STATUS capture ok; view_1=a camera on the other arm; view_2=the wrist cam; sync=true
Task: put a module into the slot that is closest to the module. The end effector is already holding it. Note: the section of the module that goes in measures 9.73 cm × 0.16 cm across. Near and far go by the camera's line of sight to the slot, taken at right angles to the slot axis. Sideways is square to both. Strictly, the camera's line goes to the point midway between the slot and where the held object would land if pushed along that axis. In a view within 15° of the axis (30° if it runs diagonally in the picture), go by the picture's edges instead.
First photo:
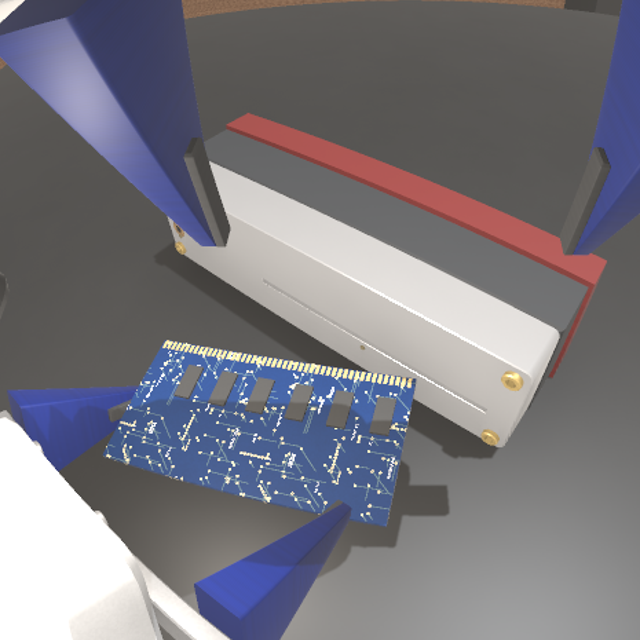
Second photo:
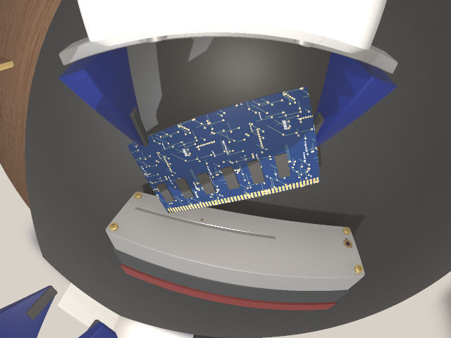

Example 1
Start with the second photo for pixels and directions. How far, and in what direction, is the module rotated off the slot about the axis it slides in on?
4 degrees counterclockwise
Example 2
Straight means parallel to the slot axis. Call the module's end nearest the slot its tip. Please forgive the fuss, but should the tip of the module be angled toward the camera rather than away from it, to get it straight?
No
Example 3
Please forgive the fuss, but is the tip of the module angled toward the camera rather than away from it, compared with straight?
Yes
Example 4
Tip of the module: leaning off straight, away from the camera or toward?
Toward
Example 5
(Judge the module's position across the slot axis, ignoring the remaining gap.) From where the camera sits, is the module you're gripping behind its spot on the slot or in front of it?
Behind
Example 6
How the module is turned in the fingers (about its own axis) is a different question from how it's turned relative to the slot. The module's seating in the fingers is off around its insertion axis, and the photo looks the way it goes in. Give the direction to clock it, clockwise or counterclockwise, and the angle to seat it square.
counterclockwise, 6°
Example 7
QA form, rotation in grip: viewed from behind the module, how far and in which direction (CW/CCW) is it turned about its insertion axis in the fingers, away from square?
6° CW
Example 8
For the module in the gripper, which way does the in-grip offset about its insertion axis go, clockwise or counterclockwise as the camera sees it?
clockwise
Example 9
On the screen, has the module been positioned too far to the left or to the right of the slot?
It has been positioned too far to the right.
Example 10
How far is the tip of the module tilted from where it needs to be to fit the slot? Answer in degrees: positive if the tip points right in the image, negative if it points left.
+24°
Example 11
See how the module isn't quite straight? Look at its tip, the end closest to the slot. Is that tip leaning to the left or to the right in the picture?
Right
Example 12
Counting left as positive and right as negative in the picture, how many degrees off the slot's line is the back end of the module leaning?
24°
